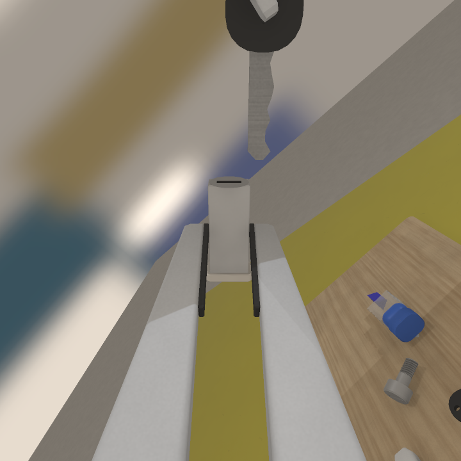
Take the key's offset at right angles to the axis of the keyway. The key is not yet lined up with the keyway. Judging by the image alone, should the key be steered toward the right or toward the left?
Toward the left

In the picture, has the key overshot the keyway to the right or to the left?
It has overshot to the right.

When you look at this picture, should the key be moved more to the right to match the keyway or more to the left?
left
